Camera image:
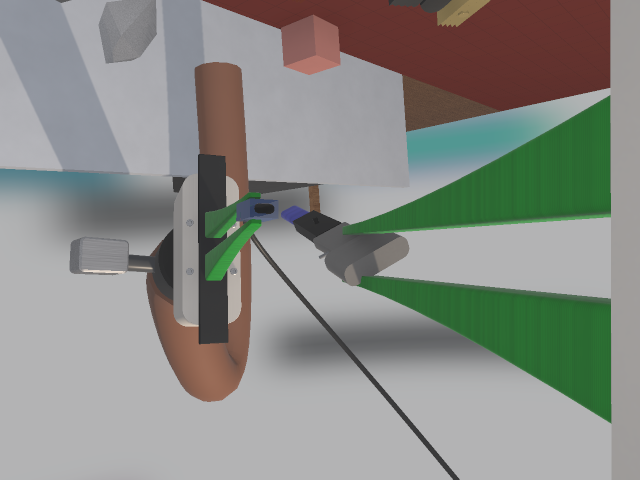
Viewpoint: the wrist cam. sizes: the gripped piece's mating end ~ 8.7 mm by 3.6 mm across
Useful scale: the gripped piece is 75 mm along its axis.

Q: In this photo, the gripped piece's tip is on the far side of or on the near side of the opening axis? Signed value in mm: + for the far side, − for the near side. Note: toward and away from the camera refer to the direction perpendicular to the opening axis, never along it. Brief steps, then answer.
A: Tip at [289, 211], opening at [264, 208]
Gap along the axis ≈ 20.9 mm
Pushed straight in, it lands at [274, 215]
Its miss has a component of 8.2 px to the far side
Scale that way ≈ 2.02 px/mm
Offset = 8.2 / 2.02 = 4.1 mm
Final answer: 4.1
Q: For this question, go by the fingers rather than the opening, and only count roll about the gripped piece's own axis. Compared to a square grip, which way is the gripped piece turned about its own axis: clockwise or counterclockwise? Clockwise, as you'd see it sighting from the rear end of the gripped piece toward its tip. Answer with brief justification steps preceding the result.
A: Across its tip, its midline runs from [281, 216] to [297, 207]
Square in the fingers, that would run from [280, 211] to [297, 212]
So it's rolled about 30° counterclockwise
Final answer: counterclockwise
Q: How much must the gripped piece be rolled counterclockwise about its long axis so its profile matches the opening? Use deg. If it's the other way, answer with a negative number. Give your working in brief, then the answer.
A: Across its tip, its midline runs from [281, 216] to [297, 207]
Matched to the opening, that would run from [280, 211] to [297, 212]
So it's rolled about 30° counterclockwise
Final answer: -30
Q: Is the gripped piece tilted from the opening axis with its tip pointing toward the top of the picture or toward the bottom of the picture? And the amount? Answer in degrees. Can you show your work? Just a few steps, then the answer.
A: Tip at [289, 211]
50 mm back along its center line: [340, 240]
If it were straight, that would be at [336, 199]
The difference has a component of 40.7 px toward the bottom of the picture
At about 2.88 px/mm, that's 40.7 / 2.88 = 14.1 mm
Its rear end leans asin(14.1 / 50) = 16° that way, so its tip points toward the top of the picture
Final answer: 16° up
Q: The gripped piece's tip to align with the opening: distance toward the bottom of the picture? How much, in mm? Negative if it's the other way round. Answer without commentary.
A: -4.5
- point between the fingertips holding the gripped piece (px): [349, 254]
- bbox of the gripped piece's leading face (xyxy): [280, 205, 297, 218]
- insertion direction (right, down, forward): [-0.38, 0.03, 0.92]
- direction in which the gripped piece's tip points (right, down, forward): [-0.41, -0.25, 0.88]
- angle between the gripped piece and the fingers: 17°
